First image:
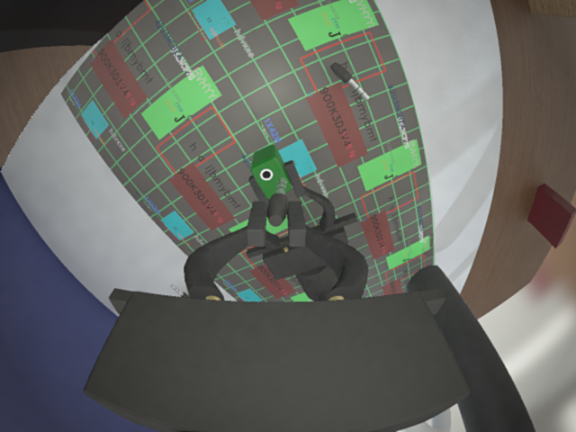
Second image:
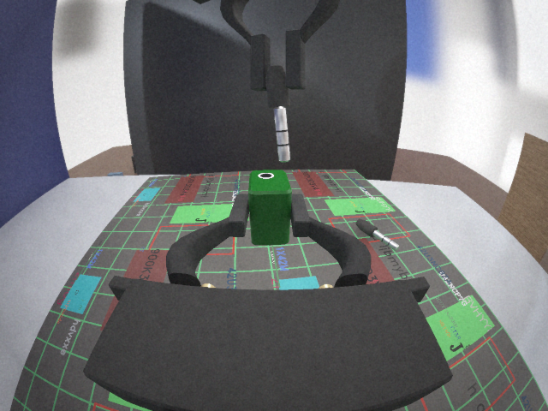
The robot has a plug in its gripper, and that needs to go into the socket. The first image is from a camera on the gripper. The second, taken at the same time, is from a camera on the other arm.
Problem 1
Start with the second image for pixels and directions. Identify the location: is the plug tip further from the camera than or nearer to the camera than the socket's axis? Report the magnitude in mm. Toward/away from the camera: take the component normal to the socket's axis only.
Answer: 5 mm nearer
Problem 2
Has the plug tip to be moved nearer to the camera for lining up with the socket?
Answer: no
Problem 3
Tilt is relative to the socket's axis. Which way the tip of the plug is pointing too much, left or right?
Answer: It points too much to the right.
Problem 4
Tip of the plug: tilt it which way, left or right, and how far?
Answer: 6.2° to the left
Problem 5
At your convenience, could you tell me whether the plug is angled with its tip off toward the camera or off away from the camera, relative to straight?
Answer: Toward
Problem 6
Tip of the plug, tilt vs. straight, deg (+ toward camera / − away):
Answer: 4.4°
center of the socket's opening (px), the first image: (266, 174)
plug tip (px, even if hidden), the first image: (282, 181)
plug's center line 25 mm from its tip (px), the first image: (279, 197)
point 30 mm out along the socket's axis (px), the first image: (266, 193)
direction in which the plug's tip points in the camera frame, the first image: [0.06, -0.53, 0.85]
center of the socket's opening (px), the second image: (266, 175)
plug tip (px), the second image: (284, 161)
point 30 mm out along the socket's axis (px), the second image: (265, 124)
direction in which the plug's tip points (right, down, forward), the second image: [0.10, 0.91, 0.41]
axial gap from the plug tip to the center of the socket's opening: 11 mm
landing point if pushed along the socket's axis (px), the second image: (284, 178)
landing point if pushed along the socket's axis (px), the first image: (281, 175)
